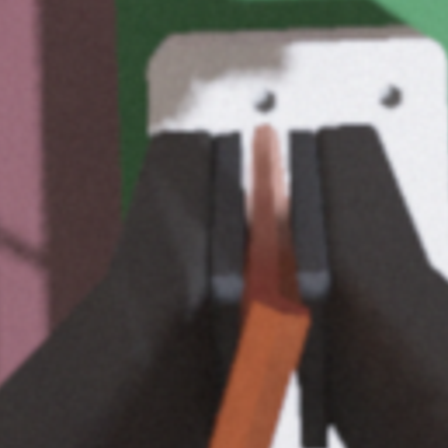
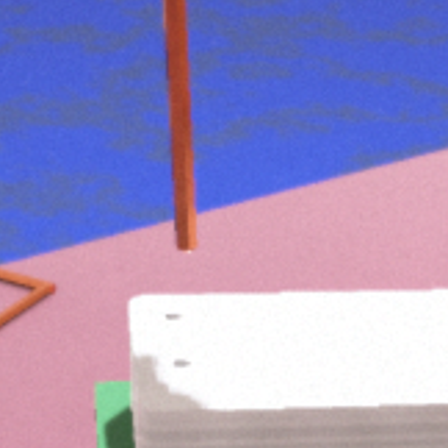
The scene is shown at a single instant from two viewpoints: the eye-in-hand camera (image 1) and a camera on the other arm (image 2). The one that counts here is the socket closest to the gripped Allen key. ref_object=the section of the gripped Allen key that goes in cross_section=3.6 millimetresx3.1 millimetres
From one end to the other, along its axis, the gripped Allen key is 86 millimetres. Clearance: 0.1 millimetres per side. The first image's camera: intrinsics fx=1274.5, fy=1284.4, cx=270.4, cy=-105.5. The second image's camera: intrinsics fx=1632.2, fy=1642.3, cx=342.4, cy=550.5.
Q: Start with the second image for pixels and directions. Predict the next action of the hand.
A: Swing the gripped Allen key's back end 3° to the right, pivoting on its tip. Roll it 18° anticlockwise, as seen from its back end. Move the gripped Allen key 1.0 mm to the left. Then slide it straight in.
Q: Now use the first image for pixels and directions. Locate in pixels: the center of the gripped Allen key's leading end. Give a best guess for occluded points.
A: (264, 135)
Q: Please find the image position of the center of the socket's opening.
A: (264, 101)
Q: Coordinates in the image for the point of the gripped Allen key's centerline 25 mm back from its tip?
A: (266, 167)
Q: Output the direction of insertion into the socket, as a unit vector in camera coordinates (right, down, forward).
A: [-0.01, 0.01, 1.00]
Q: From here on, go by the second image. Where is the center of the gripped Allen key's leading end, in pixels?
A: (186, 247)
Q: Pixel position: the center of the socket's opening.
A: (180, 362)
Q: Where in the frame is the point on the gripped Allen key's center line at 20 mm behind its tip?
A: (180, 126)
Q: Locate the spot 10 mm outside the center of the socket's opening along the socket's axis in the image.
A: (180, 308)
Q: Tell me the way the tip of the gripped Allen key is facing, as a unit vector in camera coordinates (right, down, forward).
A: [-0.01, 0.82, 0.58]
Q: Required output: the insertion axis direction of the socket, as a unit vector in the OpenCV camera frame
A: [-0.05, 0.82, 0.57]
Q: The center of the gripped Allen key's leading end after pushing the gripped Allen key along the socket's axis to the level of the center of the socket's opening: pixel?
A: (186, 362)
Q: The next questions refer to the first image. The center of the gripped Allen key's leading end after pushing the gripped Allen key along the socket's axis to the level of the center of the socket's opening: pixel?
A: (264, 109)
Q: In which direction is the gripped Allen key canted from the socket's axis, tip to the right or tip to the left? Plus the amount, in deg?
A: 0°
